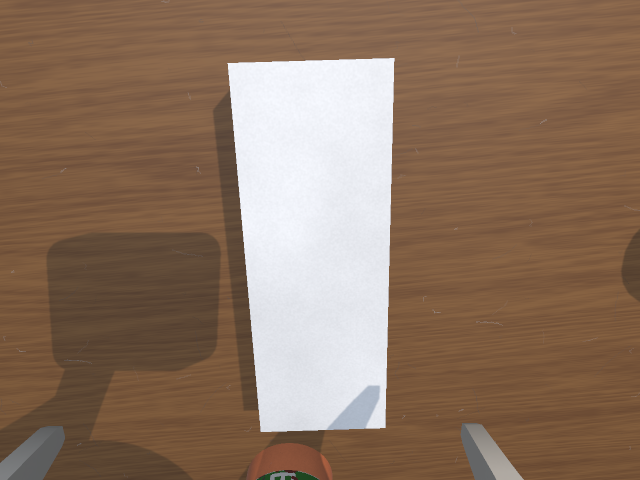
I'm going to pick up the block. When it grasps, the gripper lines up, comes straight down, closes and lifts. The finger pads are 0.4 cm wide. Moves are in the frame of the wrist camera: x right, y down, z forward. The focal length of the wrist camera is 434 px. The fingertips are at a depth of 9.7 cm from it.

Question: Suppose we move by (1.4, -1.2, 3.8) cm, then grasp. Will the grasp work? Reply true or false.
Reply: false

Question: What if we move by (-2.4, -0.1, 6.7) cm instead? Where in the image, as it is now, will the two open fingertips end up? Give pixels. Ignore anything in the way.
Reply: (104, 350) and (340, 349)

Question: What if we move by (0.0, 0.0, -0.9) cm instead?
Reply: (36, 452) and (476, 448)

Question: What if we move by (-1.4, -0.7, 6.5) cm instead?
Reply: (128, 336) and (366, 335)

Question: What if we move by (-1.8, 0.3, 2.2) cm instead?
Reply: (47, 408) and (371, 406)

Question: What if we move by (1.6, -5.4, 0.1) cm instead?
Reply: (135, 189) and (529, 189)

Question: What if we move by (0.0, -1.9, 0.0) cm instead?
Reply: (63, 346) and (461, 344)
